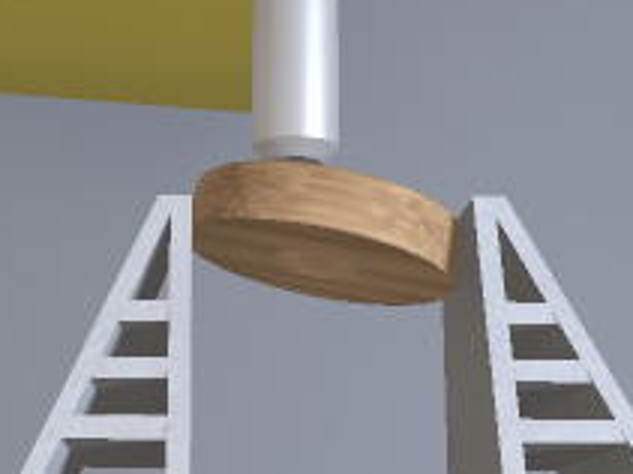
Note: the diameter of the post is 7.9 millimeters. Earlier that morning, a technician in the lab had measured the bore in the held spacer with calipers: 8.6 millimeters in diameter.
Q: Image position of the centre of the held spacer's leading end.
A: (327, 209)

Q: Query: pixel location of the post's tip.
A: (294, 163)

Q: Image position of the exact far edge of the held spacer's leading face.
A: (324, 246)

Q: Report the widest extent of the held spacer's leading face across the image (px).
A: 271

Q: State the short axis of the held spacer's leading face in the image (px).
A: 80

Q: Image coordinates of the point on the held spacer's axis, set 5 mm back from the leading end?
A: (318, 259)

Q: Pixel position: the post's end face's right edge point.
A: (322, 163)

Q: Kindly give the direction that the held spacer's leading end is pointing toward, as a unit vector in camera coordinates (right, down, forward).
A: [0.22, -0.92, 0.32]

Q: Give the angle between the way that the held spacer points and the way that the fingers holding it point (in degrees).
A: 12

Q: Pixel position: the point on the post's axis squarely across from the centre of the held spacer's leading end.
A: (294, 191)

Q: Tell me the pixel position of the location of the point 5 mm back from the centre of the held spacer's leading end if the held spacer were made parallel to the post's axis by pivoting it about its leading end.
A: (328, 261)

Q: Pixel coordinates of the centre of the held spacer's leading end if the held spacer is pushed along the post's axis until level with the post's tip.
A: (327, 183)

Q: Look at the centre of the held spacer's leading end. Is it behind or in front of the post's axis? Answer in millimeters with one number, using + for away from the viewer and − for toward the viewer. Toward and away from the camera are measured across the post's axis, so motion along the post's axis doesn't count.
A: 7

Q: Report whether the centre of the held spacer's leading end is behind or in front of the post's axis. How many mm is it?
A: 7 mm behind

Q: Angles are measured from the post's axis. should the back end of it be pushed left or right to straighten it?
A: right

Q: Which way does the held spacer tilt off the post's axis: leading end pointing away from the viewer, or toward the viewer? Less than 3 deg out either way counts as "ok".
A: Away
